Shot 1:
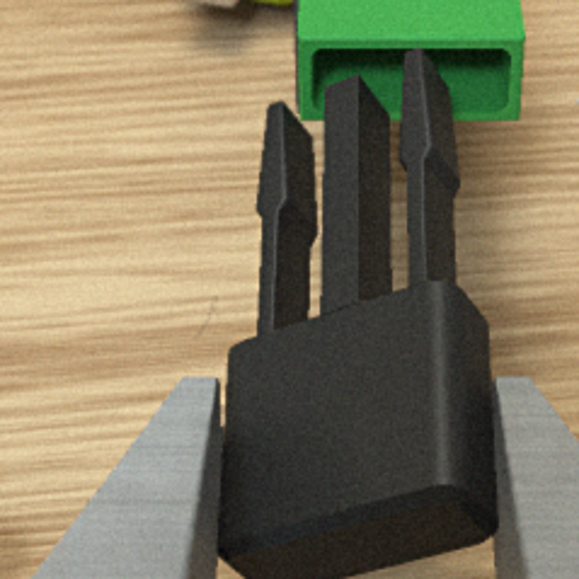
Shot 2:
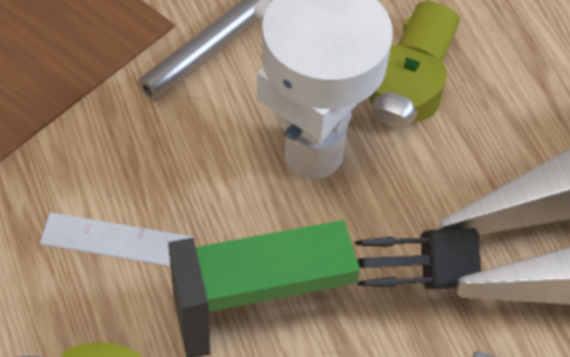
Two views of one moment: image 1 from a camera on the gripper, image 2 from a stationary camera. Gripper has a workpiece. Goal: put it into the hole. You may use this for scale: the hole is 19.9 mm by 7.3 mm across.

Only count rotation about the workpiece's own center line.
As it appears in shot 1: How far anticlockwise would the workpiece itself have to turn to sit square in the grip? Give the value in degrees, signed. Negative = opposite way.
-28
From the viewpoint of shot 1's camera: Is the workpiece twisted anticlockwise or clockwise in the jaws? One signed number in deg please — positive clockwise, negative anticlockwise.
-28
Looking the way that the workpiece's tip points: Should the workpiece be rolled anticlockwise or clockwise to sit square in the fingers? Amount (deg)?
28 degrees clockwise
